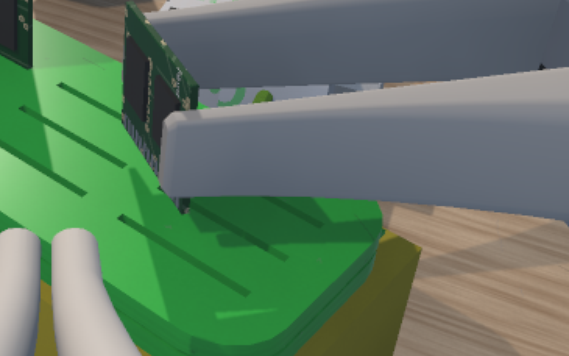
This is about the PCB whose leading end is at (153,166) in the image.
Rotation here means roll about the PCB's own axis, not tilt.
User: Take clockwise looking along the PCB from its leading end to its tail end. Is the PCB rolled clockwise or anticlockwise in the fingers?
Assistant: clockwise
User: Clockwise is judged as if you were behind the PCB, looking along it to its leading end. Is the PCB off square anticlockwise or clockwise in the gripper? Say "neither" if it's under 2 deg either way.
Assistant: anticlockwise
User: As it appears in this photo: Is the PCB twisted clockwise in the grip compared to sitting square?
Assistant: no
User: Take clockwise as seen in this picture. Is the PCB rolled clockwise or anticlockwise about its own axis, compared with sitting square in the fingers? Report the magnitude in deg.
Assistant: 10 deg anticlockwise
